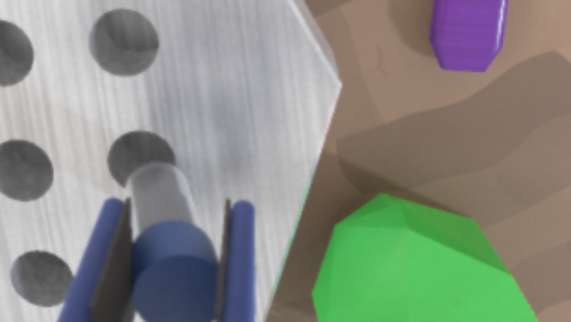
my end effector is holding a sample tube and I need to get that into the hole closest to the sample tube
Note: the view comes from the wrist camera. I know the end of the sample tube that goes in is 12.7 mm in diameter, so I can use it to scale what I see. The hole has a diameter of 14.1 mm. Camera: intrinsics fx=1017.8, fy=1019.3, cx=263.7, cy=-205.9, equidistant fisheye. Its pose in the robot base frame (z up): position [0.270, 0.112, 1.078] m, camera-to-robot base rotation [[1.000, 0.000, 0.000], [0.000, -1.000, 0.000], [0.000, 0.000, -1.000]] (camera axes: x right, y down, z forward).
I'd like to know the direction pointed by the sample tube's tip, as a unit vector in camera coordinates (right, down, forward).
[-0.18, -0.01, 0.98]
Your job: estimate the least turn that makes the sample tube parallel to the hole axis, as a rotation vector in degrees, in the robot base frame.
[0, -10, 0]
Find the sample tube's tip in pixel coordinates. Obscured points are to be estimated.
[156, 188]
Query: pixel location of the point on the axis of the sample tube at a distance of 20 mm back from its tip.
[165, 228]
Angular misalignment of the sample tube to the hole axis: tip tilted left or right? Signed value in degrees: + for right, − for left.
-10
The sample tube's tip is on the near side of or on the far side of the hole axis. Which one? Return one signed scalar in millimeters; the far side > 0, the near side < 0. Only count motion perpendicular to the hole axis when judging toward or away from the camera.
4.1
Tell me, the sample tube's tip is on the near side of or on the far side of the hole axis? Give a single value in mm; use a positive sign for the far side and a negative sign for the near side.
4.1
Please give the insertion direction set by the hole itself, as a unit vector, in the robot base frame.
[0.00, 0.00, -1.00]
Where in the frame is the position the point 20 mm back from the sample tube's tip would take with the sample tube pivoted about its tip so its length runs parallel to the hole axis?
[145, 228]
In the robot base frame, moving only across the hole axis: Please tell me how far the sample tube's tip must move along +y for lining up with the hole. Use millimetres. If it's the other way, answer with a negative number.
5.2
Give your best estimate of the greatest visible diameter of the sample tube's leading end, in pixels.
56 px
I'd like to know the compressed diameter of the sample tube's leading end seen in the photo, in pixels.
50 px
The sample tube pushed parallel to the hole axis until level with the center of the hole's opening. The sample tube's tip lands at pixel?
[157, 186]
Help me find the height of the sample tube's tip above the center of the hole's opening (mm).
1.2 mm
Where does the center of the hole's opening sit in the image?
[141, 162]
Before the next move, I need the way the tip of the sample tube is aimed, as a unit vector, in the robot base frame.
[-0.18, 0.01, -0.98]
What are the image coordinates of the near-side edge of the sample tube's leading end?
[163, 163]
